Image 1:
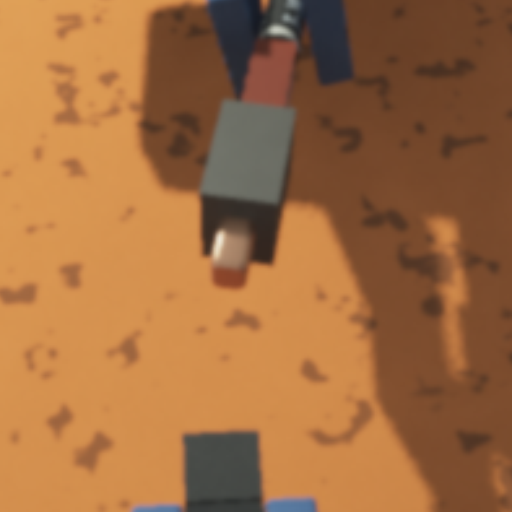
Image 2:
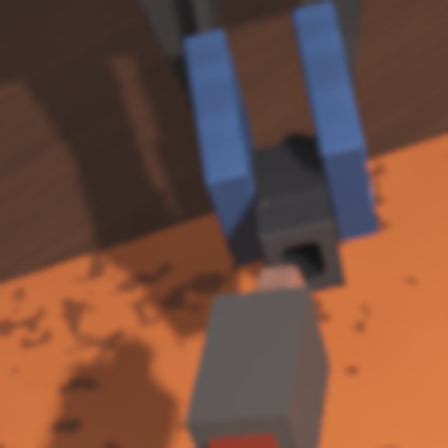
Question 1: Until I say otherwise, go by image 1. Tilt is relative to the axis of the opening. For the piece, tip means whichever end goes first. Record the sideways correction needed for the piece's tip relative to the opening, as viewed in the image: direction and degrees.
Right, 12°
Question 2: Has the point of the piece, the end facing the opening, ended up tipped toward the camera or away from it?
Toward the camera
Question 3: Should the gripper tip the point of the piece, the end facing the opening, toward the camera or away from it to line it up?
Away from it
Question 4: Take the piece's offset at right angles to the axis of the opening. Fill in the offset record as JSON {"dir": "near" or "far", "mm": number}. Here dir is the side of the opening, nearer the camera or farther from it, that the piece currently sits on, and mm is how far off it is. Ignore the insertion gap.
{"dir": "near", "mm": 10.6}
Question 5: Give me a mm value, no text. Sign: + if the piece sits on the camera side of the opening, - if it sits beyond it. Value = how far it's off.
10.6
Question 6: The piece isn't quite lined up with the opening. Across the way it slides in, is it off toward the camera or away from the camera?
toward
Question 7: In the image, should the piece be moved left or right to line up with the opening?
Left
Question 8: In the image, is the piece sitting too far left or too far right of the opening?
Right
